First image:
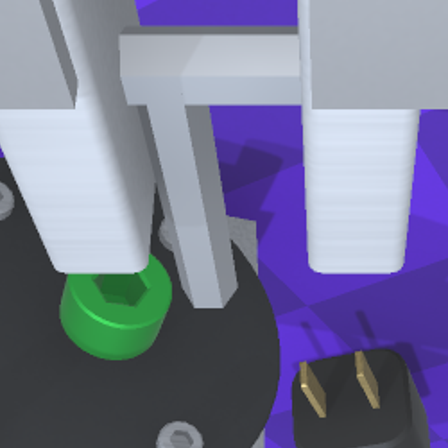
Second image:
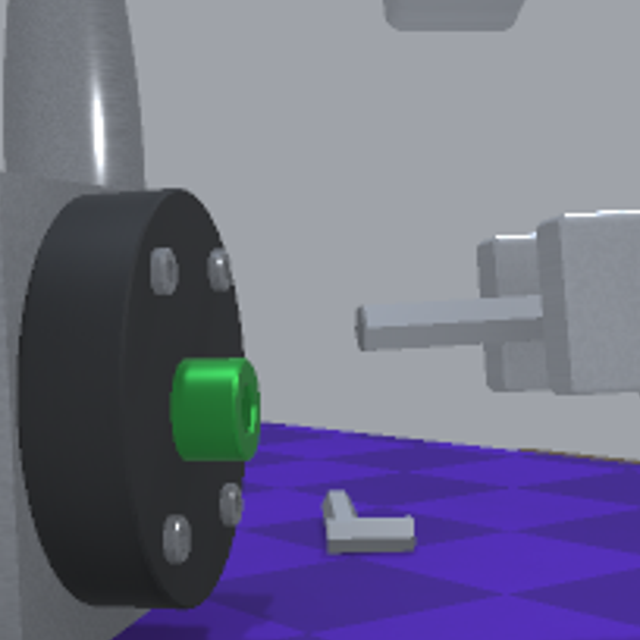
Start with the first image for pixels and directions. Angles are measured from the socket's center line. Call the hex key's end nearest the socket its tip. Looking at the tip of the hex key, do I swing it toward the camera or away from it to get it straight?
Toward
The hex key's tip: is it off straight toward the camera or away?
Away, by 7°.
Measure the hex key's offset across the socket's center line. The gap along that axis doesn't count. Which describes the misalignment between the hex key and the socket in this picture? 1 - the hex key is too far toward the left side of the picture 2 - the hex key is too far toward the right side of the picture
2
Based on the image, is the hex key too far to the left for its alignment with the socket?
No
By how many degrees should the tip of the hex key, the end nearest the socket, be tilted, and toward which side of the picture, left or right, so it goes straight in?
20° to the left
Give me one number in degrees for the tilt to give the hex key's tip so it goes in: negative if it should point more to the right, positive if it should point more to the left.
+20°
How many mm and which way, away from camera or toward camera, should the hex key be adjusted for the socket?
8.6 mm away from the camera.
